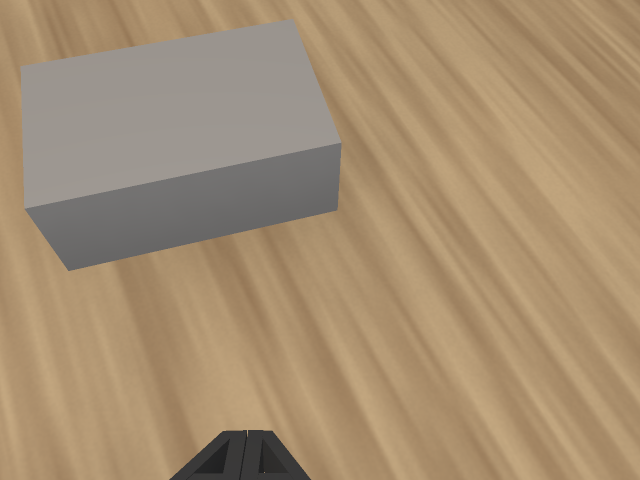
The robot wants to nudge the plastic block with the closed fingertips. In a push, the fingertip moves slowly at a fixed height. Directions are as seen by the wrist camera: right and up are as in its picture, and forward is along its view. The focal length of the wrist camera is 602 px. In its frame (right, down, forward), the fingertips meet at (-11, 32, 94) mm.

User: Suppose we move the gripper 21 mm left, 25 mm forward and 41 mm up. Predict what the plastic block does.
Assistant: It slides, and turns clockwise by about 15° (seen from above).

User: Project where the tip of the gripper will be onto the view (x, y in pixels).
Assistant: (155, 196)

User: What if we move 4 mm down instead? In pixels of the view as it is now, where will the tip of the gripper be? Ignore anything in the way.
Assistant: (248, 470)
